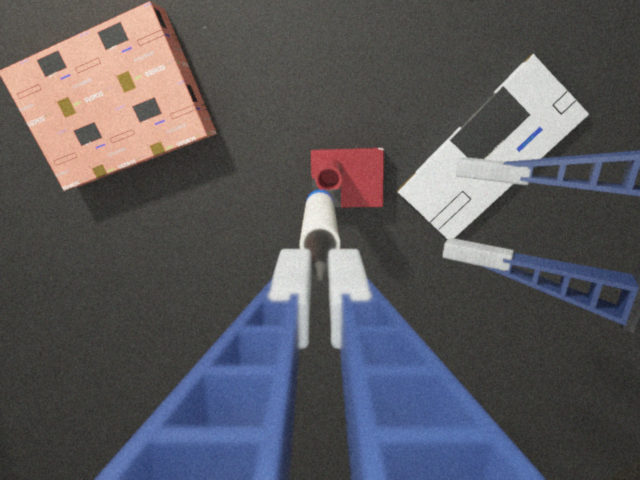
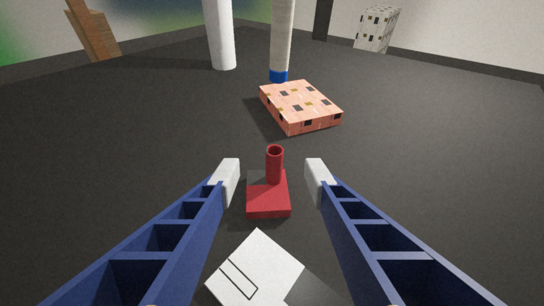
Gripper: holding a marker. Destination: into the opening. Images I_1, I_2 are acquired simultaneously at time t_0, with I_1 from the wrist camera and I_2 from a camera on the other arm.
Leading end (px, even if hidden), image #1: (319, 202)
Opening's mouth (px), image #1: (328, 179)
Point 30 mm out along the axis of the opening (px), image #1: (326, 187)
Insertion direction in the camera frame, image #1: [0.07, -0.32, 0.94]
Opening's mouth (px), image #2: (274, 150)
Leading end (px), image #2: (277, 80)
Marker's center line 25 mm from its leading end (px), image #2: (280, 49)
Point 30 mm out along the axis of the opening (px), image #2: (275, 127)
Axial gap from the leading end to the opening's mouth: 79 mm
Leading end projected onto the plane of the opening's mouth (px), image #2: (275, 149)
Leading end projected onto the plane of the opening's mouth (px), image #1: (327, 178)

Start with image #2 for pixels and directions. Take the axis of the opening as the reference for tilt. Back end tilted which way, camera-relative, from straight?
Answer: Toward the camera.

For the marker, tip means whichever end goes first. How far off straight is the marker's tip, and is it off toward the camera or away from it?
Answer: 4°, away from the camera

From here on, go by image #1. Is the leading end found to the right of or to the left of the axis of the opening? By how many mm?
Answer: Left, 1 mm
